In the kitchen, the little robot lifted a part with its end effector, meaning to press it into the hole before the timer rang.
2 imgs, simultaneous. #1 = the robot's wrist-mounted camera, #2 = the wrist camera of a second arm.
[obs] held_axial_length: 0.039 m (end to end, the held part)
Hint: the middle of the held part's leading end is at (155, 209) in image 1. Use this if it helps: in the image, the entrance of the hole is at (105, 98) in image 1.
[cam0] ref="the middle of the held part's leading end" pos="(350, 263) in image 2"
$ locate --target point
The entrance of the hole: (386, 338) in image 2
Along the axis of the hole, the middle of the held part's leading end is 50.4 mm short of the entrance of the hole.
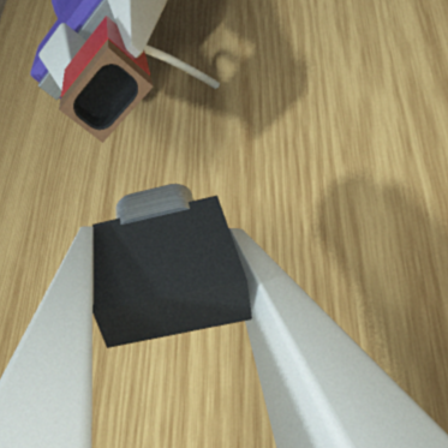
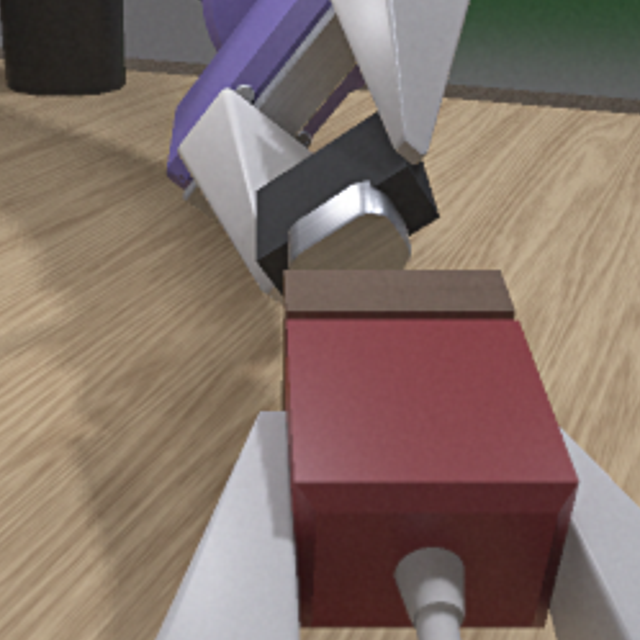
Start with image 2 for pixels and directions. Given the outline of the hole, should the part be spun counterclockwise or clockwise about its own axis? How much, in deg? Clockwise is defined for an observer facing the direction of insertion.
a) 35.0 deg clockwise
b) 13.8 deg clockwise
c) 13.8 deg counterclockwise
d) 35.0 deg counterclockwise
d

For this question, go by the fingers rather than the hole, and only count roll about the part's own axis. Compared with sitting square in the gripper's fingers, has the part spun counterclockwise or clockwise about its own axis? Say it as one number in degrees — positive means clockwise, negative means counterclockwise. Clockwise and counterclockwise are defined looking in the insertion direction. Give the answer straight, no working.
-16.7

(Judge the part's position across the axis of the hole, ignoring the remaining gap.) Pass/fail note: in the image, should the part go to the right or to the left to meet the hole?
To the right

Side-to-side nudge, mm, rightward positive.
3.3 mm

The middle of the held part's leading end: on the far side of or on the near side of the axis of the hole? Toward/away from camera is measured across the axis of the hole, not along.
far side

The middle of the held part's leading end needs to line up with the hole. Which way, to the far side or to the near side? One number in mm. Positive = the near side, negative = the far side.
15.5
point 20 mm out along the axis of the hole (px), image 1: (106, 123)
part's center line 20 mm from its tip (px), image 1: (163, 257)
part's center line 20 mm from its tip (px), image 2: (342, 212)
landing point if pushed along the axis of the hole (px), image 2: (376, 441)
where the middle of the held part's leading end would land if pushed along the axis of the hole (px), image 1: (141, 127)

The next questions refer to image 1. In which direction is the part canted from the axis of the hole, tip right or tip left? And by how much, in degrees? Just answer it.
0.0 deg
